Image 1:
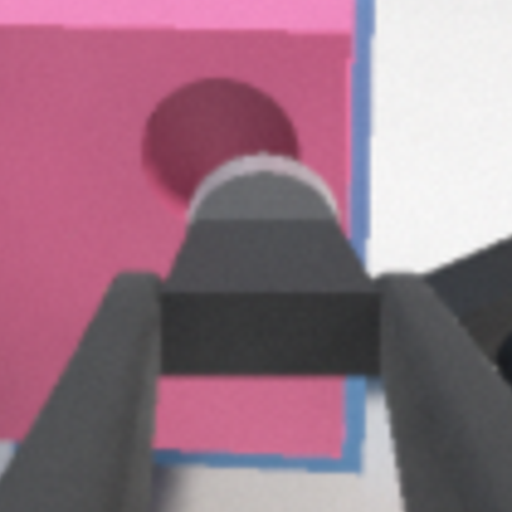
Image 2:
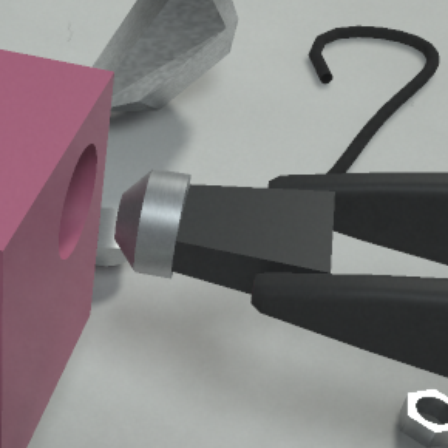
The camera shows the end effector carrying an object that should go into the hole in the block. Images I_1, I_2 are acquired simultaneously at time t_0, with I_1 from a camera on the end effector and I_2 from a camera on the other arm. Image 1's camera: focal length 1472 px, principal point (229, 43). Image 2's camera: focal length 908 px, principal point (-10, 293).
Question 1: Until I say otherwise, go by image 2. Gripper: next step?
Tilt the object's back end 4° toward the bottom of the picture and 3° to the near side, pivoting on its tip. Shift the object 0.6 mm toward the top of the picture and 7.0 mm to the near side. Then guide it straight in.
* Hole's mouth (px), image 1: (219, 155)
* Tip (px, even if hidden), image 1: (262, 215)
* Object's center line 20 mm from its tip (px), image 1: (266, 287)
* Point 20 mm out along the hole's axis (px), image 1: (199, 220)
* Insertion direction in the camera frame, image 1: [0.09, -0.25, 0.96]
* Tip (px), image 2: (119, 216)
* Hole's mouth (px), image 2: (78, 202)
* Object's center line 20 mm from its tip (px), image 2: (251, 238)
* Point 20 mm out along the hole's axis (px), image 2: (211, 234)
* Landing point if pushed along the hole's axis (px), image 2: (86, 208)
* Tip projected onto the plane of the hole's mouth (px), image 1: (265, 198)
